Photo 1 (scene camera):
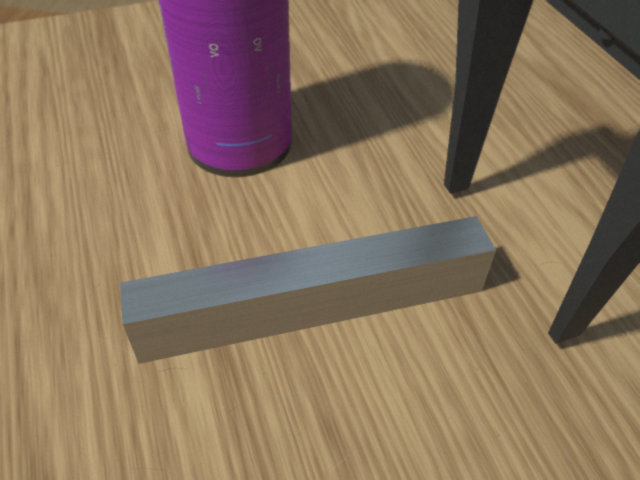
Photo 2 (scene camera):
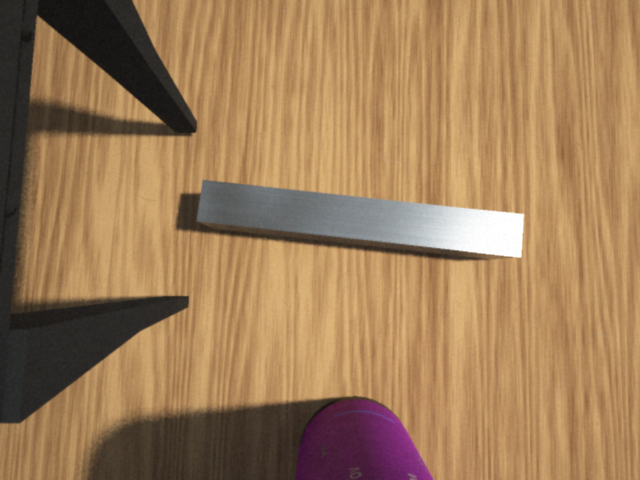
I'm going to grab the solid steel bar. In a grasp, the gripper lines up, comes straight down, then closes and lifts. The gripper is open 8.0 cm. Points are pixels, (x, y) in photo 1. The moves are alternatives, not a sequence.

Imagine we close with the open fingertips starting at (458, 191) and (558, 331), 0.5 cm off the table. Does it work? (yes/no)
no

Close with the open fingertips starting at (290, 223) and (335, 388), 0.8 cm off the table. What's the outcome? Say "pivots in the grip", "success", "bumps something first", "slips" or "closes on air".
success

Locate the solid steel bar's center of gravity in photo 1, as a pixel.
(313, 287)
